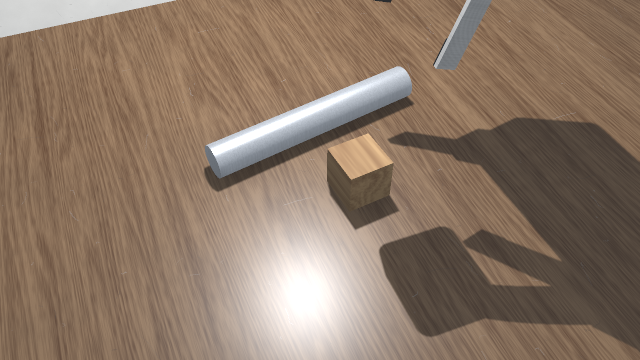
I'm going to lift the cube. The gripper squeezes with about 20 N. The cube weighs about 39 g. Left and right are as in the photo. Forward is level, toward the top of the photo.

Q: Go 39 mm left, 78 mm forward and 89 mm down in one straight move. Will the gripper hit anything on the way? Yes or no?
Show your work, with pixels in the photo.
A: Path of the gripper's tip: [410, 31] to [352, 64]
Height above the table: 124 mm to 35 mm
Nothing is in the way.
Answer: No
